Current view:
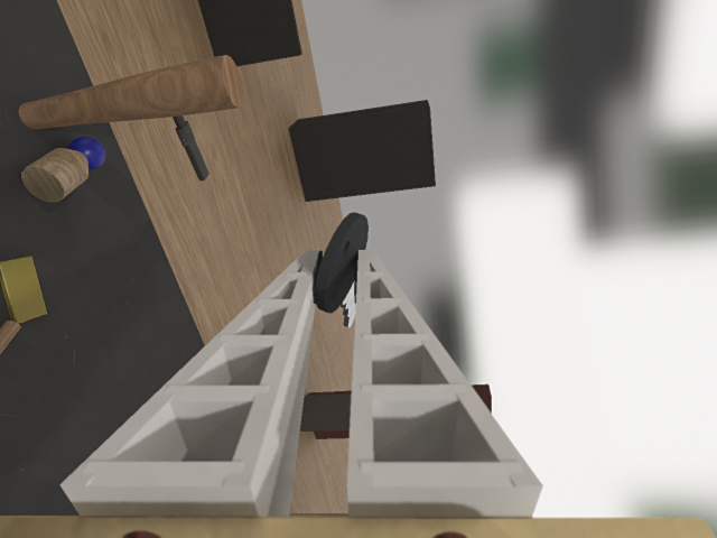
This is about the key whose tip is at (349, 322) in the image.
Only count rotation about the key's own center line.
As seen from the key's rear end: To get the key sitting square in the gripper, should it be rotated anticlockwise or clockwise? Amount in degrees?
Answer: anticlockwise, 24°
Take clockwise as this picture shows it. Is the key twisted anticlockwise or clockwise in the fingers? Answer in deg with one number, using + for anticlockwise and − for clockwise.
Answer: -24
